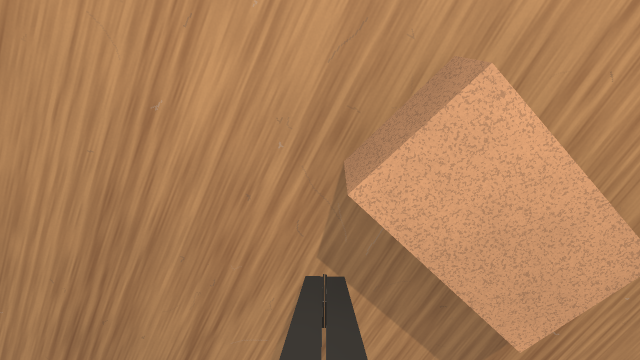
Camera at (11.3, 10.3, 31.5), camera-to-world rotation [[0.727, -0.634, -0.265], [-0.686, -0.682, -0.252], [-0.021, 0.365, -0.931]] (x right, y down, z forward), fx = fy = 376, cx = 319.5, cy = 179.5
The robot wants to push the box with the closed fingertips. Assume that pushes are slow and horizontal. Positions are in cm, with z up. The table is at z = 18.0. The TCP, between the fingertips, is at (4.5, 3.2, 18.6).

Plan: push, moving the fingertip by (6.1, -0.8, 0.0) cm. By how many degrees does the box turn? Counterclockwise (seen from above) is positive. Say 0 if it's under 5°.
0

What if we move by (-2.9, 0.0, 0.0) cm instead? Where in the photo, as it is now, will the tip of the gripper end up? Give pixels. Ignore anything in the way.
(276, 323)
